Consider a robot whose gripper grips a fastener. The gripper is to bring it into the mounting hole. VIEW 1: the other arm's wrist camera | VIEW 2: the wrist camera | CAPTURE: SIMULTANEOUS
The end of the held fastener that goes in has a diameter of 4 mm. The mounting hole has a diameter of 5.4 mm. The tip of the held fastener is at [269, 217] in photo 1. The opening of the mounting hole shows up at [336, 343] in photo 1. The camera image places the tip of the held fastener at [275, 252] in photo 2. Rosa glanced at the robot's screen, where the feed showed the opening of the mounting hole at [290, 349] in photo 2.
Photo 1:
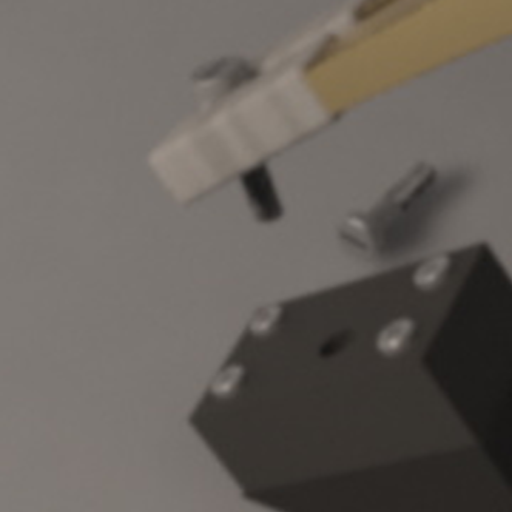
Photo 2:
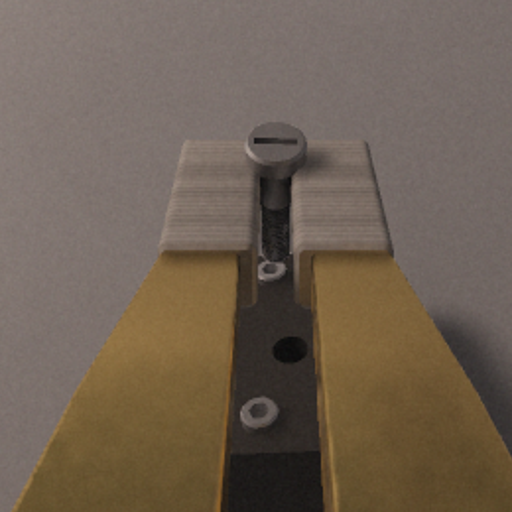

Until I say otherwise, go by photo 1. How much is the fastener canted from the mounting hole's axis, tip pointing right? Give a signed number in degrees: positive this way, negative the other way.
-14

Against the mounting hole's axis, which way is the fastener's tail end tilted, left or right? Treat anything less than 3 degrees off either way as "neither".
right

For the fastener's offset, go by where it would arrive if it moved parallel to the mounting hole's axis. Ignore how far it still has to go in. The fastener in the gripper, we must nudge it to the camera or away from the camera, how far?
Away from the camera, 2.0 mm.

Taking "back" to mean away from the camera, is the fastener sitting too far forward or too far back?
too far forward

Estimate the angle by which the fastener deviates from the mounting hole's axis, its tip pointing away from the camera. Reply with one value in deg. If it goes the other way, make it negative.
+4

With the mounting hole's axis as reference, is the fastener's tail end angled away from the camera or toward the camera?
toward

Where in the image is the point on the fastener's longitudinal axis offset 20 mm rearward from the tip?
[217, 75]

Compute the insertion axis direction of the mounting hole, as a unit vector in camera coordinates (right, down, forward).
[0.59, 0.72, 0.38]

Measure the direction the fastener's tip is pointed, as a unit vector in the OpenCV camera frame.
[0.37, 0.81, 0.46]

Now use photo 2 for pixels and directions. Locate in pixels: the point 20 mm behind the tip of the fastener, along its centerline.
[275, 146]

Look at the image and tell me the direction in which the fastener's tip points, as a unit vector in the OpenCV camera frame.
[0.00, 0.79, 0.61]

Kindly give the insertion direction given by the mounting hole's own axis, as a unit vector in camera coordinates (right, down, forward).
[0.11, 0.90, 0.41]

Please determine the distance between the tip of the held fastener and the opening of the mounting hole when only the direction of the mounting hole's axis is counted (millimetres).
20.5 mm

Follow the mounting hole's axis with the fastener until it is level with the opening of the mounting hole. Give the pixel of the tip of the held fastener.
[291, 366]

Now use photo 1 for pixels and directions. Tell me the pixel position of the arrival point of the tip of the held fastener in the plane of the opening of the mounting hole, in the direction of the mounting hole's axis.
[356, 336]

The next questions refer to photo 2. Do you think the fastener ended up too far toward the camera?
Yes

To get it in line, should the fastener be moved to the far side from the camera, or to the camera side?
To the far side from the camera, 3.3 mm.
